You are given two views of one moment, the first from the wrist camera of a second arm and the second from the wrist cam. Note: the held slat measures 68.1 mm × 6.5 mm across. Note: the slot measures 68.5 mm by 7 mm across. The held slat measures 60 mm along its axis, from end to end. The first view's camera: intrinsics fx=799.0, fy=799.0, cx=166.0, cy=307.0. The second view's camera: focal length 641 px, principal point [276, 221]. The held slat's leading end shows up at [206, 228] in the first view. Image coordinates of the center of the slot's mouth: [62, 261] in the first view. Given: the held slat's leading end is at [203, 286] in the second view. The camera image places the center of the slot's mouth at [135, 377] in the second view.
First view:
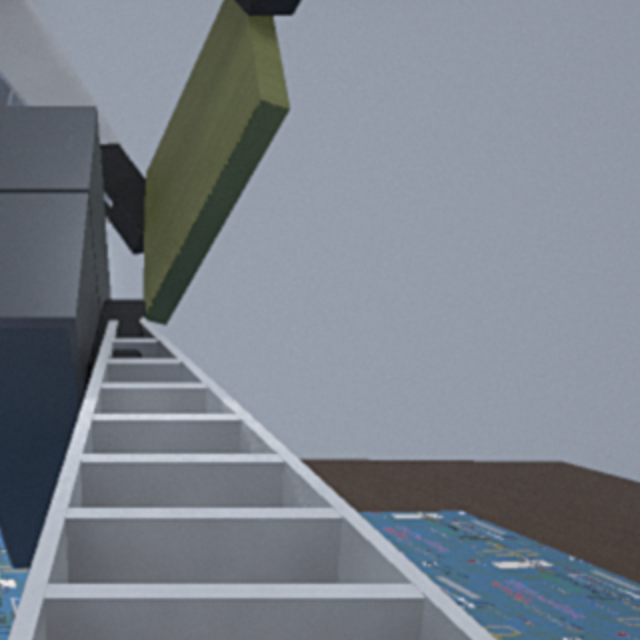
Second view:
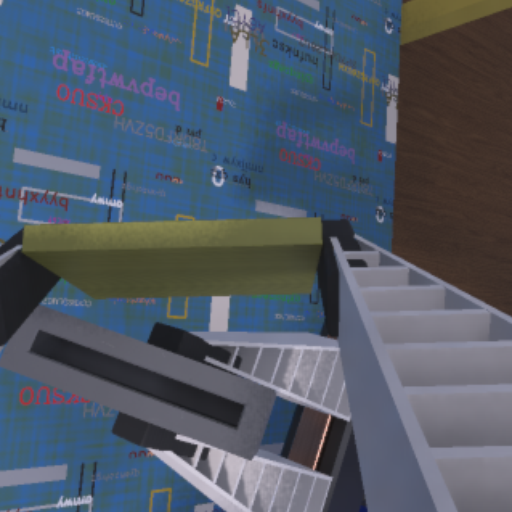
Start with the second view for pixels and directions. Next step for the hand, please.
Turn the held slat 21 degrees clockwise, as seen from its rear end. Move the held slat 20 mm left and 28 mm down in the image. Then guide it straight in.
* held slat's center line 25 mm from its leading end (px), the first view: [203, 159]
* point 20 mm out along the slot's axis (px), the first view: [69, 205]
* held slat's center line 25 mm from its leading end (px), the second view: [192, 268]
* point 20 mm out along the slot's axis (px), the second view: [119, 372]
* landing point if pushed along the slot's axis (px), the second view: [203, 286]
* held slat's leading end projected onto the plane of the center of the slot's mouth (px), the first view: [207, 230]
